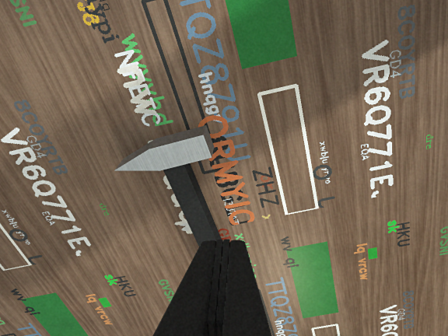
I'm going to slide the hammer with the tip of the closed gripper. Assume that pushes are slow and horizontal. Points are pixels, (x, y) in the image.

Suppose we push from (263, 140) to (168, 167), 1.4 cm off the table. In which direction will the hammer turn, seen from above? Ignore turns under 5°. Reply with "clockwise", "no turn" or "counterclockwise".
no turn
